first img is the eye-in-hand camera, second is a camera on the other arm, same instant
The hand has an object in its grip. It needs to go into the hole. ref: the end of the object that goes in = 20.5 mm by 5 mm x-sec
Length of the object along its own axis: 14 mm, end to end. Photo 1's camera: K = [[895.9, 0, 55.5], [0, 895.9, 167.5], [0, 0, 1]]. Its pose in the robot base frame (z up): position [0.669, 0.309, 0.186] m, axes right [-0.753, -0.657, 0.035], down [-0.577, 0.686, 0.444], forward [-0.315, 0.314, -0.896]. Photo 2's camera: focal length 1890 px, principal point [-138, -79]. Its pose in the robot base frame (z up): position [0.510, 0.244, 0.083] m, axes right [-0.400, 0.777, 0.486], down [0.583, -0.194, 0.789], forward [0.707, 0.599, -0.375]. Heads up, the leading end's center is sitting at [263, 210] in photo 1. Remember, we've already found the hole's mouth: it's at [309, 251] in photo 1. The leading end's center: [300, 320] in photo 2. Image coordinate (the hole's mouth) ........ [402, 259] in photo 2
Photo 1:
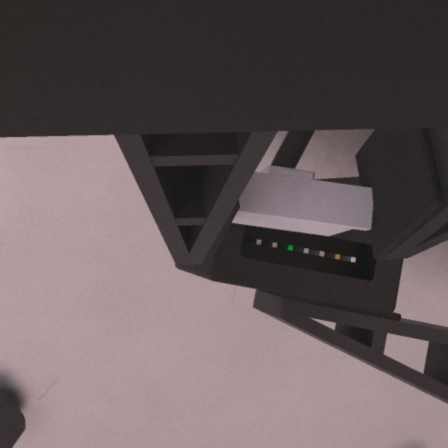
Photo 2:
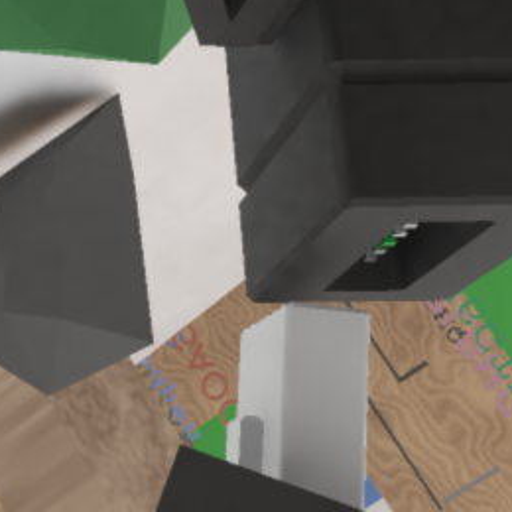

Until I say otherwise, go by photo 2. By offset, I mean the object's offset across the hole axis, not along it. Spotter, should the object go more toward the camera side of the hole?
Yes
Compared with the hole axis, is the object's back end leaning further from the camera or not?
Yes
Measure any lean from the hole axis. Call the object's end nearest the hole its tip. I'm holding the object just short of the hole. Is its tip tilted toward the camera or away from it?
Toward the camera.
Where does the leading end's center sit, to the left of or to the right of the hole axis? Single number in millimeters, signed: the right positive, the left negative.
-6.6
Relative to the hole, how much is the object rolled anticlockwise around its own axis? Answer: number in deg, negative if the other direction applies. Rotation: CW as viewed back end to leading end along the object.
2
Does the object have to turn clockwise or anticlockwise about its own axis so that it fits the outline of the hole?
Clockwise
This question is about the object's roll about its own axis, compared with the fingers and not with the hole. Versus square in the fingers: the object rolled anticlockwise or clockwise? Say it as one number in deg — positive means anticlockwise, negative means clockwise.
-9
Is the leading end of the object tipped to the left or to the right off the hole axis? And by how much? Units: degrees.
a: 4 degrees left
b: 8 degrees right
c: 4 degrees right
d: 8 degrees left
b
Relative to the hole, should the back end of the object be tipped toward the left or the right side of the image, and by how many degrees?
Toward the right side, 8 degrees
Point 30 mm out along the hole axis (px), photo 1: [402, 265]
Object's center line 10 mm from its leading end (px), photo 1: [281, 201]
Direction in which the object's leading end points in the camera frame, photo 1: [-0.02, 0.17, 0.99]
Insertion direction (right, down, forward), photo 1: [-0.08, 0.04, 1.00]
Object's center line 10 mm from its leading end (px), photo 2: [294, 479]
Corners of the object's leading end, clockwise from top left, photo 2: [240, 330], [286, 300], [371, 309], [312, 337]
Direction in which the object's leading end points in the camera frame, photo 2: [0.11, -0.95, 0.29]
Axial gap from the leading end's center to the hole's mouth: 2.1 mm
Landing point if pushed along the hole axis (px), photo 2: [297, 287]
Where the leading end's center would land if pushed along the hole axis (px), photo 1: [259, 210]
